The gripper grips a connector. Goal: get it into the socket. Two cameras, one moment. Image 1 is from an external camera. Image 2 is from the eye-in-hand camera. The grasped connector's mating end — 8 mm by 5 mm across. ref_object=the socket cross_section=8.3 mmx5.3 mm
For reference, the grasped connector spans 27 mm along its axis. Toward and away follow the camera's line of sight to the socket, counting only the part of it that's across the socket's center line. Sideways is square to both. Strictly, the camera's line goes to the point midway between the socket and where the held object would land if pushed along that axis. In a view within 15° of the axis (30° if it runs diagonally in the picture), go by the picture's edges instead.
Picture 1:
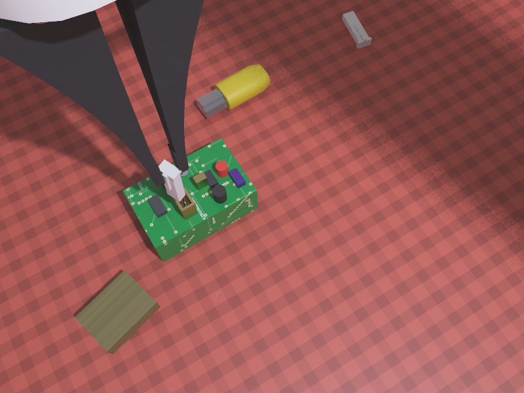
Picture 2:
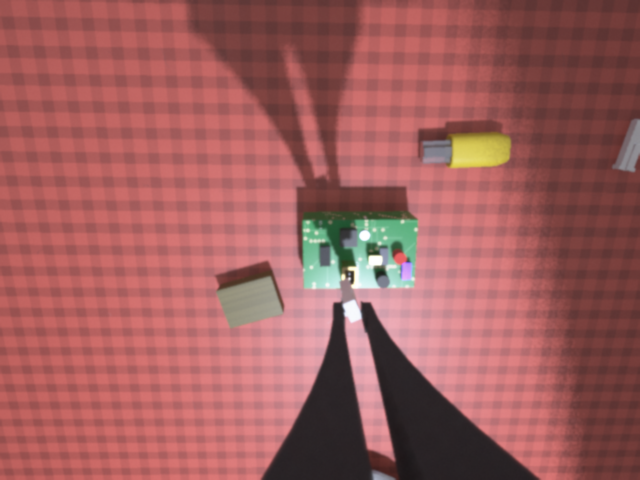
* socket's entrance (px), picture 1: (183, 199)
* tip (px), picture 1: (176, 194)
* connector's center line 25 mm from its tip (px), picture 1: (169, 171)
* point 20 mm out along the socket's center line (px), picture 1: (176, 182)
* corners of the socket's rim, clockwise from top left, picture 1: (175, 195), (184, 190), (191, 203), (182, 208)
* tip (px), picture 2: (346, 285)
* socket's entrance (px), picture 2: (349, 277)
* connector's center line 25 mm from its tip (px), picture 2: (352, 308)
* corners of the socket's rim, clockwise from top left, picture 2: (344, 270), (354, 269), (354, 284), (344, 285)
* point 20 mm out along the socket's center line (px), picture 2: (353, 292)
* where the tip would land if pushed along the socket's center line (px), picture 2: (344, 278)
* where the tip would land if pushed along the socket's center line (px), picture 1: (179, 202)
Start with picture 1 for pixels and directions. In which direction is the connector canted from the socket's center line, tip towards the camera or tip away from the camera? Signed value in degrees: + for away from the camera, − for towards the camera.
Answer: 2
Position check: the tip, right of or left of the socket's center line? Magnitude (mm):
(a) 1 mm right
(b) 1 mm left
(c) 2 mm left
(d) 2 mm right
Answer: c
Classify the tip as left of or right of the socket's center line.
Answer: left
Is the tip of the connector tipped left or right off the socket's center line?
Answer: left
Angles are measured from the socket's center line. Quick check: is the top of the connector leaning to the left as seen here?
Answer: No.
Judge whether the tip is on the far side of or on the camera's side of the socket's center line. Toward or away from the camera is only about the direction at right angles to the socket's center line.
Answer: camera's side
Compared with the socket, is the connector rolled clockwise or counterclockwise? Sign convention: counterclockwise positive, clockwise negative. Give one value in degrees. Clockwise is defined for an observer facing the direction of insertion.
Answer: 24
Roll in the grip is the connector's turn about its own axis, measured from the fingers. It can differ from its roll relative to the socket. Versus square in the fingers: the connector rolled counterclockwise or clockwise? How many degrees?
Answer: counterclockwise, 24 deg
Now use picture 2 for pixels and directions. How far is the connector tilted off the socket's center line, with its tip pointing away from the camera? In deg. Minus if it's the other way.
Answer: -3
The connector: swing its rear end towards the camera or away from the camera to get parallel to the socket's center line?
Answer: towards
